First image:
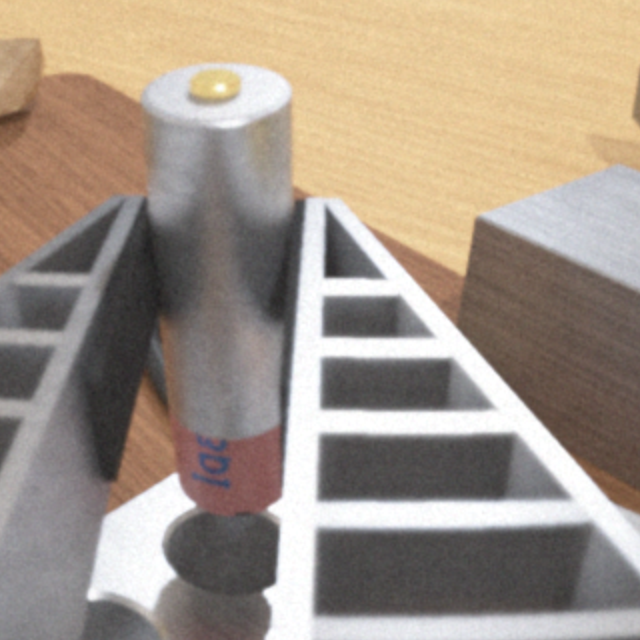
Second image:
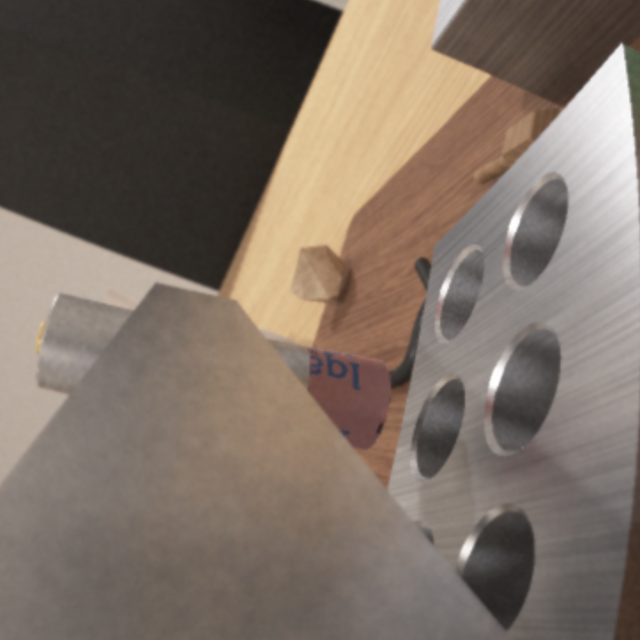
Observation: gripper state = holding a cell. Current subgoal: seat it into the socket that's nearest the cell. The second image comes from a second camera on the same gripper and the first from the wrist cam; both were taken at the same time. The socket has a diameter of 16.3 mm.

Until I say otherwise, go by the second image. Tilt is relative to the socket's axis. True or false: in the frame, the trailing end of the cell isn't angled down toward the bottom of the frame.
False
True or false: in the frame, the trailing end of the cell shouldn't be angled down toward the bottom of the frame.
True
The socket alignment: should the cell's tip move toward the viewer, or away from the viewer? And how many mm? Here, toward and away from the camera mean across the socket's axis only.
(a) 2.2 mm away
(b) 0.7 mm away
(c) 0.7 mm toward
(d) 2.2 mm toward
c
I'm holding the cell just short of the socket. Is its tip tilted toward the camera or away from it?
Away from the camera.
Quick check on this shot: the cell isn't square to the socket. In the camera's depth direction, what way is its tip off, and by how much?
Away from the camera, 2.7°
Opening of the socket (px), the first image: [231, 545]
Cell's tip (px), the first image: [236, 475]
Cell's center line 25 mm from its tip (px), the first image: [226, 307]
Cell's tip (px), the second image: [373, 405]
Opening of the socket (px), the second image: [436, 427]
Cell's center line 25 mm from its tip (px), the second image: [214, 377]
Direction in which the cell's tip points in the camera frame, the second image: [0.97, 0.23, 0.09]
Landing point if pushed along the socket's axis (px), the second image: [435, 423]
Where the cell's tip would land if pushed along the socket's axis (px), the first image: [232, 541]
